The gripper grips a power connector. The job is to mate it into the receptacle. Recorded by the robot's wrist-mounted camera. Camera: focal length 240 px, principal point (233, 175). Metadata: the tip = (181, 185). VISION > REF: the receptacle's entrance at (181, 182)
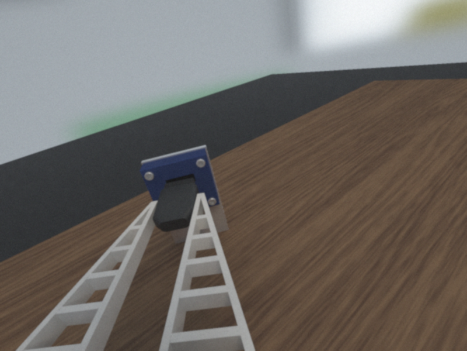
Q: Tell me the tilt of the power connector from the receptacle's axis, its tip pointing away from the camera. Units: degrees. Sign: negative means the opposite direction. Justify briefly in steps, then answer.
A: If it were straight, the power connector would be seen about 29° from end-on
It's seen about 33° from end-on
Its rear end leans 33 - 29 = 4° away from the camera, so its tip points towards the camera
So: -4
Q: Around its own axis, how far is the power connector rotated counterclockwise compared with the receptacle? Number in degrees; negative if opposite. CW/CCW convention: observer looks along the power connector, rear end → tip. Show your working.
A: Across its tip, its midline runs from (167, 188) to (194, 182)
Matched to the receptacle, that would run from (167, 188) to (194, 182)
So it's rolled about 0°
So: 0
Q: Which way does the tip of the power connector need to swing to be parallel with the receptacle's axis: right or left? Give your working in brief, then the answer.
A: Tip at (181, 185)
30 mm back along its center line: (176, 210)
If it were straight, that would be at (179, 207)
The difference has a component of 2.5 px left
At about 1.56 px/mm, that's 2.5 / 1.56 = 1.6 mm
Its rear end leans asin(1.6 / 30) = 3° that way, so its tip points right
So: Left
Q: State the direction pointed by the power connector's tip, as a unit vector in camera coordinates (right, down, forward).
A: [-0.09, -0.51, 0.86]
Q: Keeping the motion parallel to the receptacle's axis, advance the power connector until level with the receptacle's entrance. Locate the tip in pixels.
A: (181, 182)
